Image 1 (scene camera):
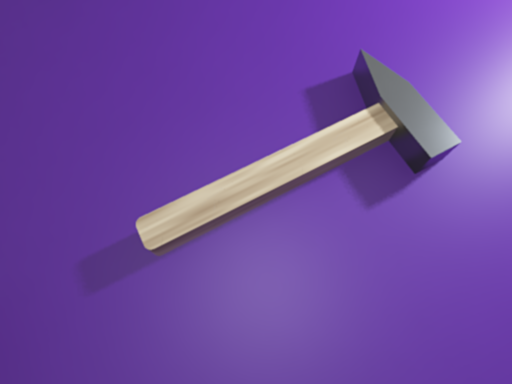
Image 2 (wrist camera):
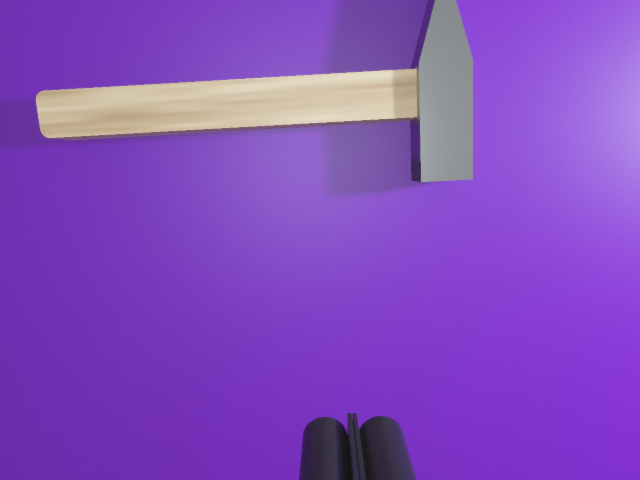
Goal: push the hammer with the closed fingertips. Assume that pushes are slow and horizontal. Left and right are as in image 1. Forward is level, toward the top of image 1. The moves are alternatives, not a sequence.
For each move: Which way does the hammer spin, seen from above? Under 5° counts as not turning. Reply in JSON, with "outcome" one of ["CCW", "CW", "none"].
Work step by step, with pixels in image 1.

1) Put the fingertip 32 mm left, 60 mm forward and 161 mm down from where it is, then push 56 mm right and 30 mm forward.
Center of mass: [388, 122]
Path: [353, 178] to [423, 142]
Looking along the push, its line passes 24 mm right of the center of mass.
Pushing on the right turns it counterclockwise.
Answer: {"outcome": "CCW"}

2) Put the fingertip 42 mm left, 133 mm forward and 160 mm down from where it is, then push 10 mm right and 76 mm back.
Center of mass: [388, 122]
Path: [331, 96] to [353, 182]
Looking along the push, its line passes 35 mm right of the center of mass.
Pushing on the right turns it counterclockwise.
Answer: {"outcome": "CCW"}
